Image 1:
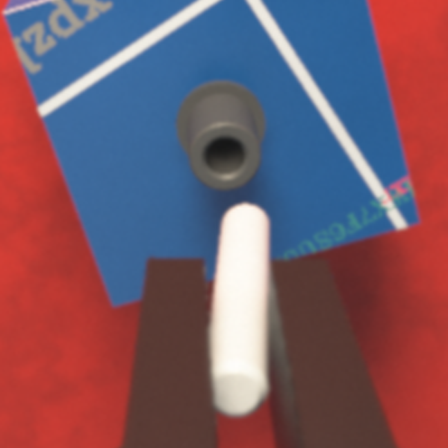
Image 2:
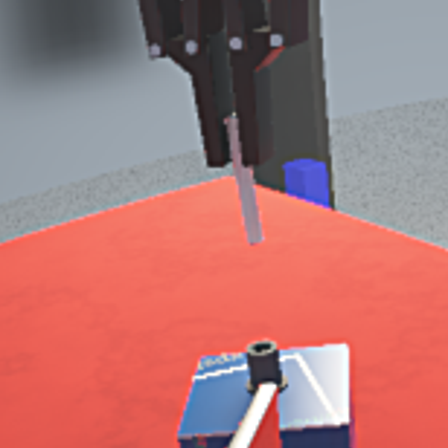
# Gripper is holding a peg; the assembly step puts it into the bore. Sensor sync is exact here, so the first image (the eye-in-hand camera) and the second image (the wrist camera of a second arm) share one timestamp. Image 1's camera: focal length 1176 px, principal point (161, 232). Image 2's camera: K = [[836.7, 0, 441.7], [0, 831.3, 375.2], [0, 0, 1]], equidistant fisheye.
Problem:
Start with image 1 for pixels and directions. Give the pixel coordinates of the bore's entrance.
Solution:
(225, 157)
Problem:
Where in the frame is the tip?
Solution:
(245, 225)
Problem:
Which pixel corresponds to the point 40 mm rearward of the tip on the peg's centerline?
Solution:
(237, 351)
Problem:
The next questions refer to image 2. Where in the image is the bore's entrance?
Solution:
(261, 347)
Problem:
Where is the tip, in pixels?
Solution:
(255, 243)
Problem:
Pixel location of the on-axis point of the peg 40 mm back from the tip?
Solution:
(238, 140)
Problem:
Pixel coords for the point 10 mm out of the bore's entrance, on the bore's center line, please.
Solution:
(258, 324)
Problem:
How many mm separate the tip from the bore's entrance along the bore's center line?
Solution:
41.4 mm
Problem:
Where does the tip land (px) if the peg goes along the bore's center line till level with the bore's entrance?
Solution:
(268, 340)
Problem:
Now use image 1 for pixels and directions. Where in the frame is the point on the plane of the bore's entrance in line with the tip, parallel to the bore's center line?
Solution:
(230, 124)
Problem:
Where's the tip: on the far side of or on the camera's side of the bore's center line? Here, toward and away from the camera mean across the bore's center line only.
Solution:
camera's side
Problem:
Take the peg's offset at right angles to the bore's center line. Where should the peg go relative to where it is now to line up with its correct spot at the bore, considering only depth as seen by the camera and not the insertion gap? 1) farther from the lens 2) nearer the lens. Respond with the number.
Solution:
1
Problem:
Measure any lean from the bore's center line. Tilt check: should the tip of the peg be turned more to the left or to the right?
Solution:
left
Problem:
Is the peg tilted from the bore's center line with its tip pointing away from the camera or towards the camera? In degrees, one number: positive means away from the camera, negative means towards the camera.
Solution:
+5
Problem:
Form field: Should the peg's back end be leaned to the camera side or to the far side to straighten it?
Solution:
The back end should be leaned 5° to the far side.
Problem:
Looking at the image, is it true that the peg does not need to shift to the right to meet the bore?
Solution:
Yes
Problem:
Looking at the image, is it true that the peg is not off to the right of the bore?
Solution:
No
